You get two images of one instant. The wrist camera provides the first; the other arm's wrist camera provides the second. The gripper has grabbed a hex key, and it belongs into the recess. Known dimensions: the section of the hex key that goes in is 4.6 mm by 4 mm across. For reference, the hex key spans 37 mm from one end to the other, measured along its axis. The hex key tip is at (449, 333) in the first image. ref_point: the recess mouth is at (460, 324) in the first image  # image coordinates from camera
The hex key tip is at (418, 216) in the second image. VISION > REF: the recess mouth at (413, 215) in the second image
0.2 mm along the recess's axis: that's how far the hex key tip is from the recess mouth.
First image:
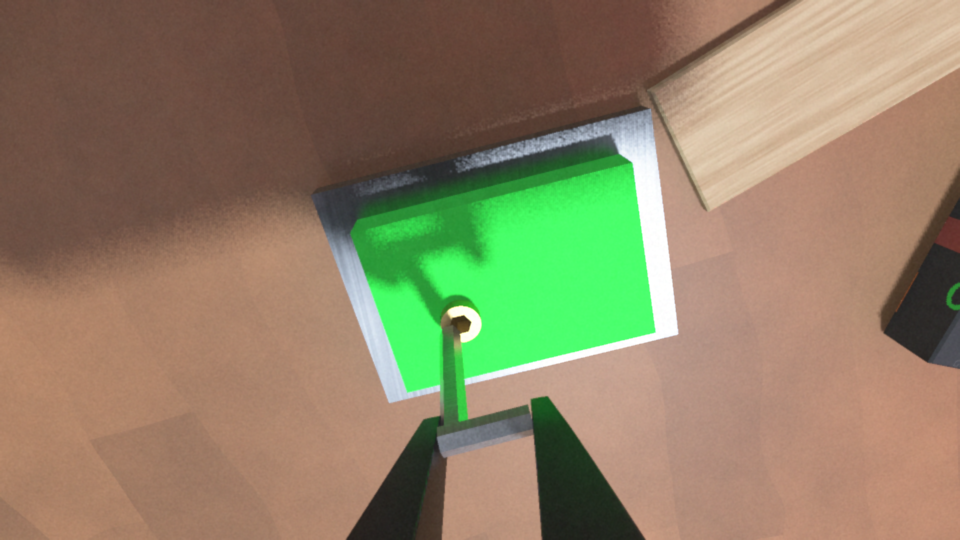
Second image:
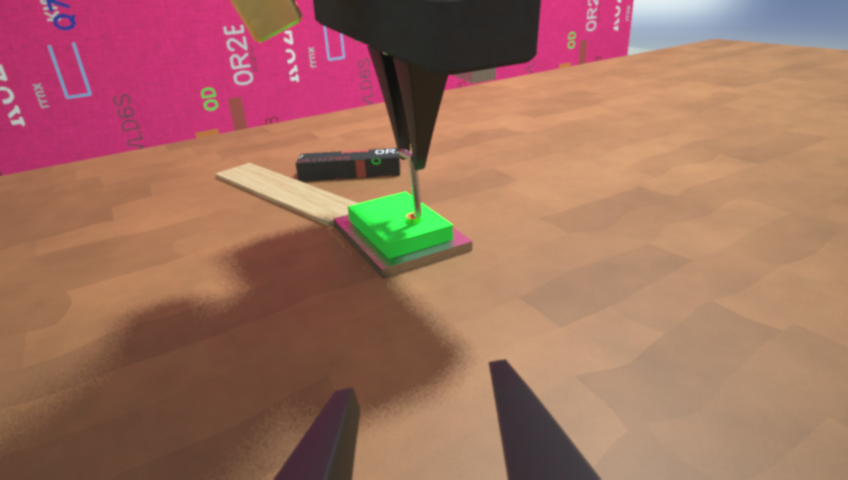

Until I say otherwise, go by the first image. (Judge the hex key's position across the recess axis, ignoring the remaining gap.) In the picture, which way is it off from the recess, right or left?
left
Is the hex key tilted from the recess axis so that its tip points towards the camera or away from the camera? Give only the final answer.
Away
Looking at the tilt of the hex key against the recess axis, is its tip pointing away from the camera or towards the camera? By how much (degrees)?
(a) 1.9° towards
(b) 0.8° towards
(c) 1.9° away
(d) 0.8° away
c
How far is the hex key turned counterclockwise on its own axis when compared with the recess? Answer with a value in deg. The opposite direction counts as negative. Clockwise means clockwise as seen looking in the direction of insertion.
-0.3
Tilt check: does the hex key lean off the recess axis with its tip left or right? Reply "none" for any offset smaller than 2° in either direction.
none
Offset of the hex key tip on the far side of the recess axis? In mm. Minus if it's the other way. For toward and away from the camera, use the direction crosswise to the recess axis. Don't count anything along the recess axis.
2.0
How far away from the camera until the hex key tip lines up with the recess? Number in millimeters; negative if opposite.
-2.0
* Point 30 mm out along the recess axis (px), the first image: (463, 413)
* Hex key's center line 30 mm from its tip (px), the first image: (454, 420)
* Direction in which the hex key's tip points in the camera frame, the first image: [-0.09, -0.34, 0.94]
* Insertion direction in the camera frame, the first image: [-0.06, -0.37, 0.93]
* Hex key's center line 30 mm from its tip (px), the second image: (412, 165)
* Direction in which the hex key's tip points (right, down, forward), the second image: [0.09, 0.90, 0.44]
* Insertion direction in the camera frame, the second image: [0.05, 0.89, 0.45]
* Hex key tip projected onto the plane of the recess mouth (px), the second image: (418, 216)
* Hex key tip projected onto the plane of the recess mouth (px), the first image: (449, 333)
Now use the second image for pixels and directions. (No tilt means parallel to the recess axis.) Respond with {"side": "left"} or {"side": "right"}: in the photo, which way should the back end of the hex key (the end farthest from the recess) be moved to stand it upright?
{"side": "right"}
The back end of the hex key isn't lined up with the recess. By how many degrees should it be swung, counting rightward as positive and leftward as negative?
+2.2°
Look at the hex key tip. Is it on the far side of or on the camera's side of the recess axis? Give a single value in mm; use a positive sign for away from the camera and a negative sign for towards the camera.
-1.9
